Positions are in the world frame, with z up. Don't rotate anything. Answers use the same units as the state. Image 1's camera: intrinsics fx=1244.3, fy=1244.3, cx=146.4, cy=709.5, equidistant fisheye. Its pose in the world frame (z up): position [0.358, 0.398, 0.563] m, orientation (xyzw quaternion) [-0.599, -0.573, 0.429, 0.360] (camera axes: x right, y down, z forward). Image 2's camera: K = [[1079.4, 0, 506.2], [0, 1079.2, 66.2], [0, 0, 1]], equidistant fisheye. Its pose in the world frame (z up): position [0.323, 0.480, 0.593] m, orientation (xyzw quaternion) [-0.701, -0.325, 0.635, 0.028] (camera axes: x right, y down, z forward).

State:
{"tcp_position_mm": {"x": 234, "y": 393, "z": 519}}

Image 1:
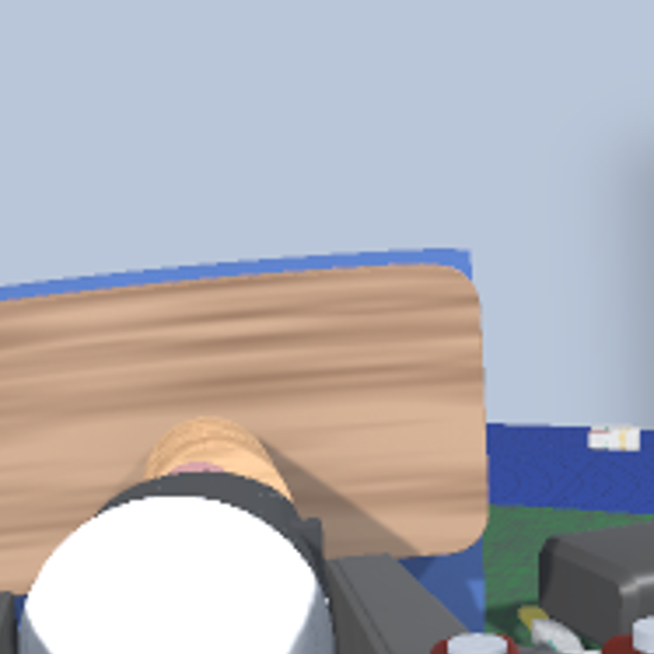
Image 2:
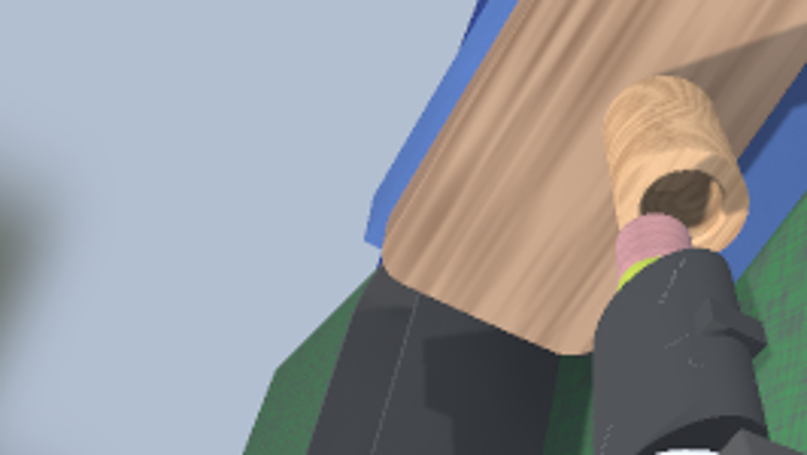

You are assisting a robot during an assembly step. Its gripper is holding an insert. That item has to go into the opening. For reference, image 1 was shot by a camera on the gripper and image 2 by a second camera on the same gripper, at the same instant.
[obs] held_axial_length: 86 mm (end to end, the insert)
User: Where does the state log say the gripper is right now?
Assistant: {"x": 234, "y": 393, "z": 519}
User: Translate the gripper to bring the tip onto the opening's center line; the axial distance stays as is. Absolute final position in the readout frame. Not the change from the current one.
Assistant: {"x": 234, "y": 397, "z": 513}
